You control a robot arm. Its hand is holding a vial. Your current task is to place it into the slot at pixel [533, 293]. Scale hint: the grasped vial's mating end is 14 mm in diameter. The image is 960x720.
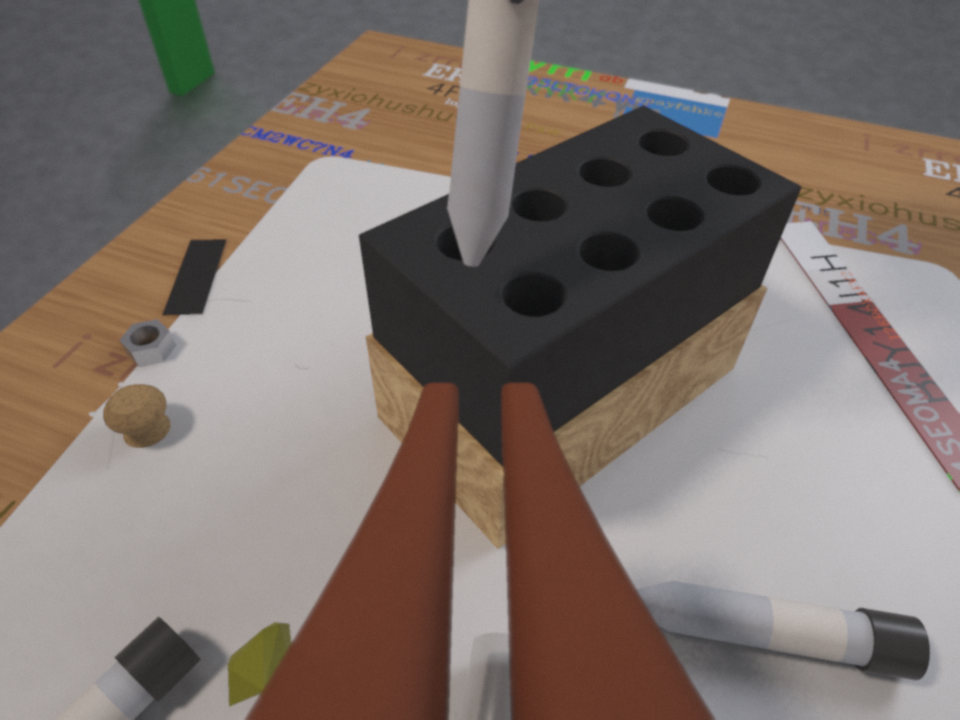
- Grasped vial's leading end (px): [471, 263]
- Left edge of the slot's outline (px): [502, 292]
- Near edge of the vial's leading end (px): [471, 266]
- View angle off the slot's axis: 48°
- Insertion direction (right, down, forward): [-0.01, 0.67, 0.74]
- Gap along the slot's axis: 12.3 mm
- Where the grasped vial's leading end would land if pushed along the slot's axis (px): [471, 302]
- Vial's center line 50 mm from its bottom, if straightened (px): [472, 52]
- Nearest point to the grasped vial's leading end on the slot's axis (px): [536, 255]
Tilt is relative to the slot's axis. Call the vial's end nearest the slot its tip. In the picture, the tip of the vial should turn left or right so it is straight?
right
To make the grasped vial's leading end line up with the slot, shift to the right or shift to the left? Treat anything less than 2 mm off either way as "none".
Right
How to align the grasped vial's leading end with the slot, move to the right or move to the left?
Right
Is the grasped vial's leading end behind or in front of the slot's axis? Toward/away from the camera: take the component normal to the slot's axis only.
In front
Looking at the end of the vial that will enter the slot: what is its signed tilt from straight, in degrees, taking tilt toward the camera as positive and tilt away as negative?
21°
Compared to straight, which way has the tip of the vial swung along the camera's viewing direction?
Toward the camera
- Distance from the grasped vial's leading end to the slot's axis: 16.0 mm
